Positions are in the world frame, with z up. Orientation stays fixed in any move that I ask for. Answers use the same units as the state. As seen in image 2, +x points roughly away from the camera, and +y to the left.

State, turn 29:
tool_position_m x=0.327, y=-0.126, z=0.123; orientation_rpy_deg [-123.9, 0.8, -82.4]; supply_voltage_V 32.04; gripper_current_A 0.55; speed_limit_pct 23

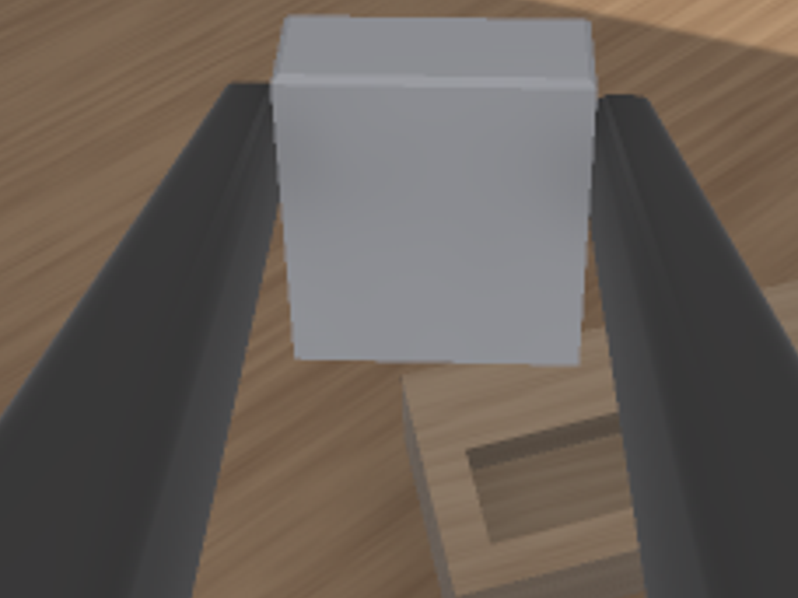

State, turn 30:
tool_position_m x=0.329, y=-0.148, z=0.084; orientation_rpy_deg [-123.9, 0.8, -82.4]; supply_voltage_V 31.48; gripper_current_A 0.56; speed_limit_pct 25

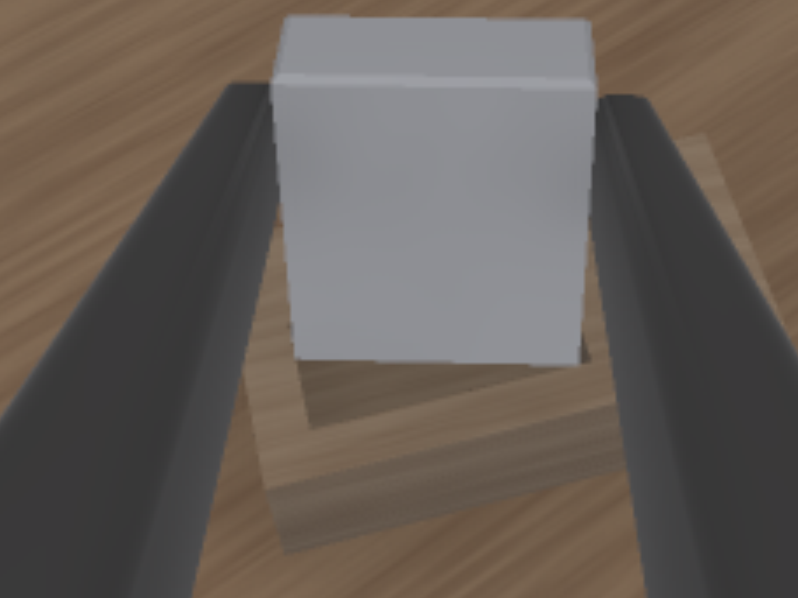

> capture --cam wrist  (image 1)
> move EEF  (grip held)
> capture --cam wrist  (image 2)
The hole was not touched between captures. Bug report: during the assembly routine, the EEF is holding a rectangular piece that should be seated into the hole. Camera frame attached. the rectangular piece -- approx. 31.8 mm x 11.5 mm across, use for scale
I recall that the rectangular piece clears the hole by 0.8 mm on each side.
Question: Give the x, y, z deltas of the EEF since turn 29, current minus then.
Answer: x=0.002, y=-0.022, z=-0.039

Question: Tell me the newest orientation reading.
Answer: [-123.9, 0.8, -82.4]

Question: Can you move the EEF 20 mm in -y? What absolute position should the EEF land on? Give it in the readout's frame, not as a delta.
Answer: x=0.329, y=-0.168, z=0.084
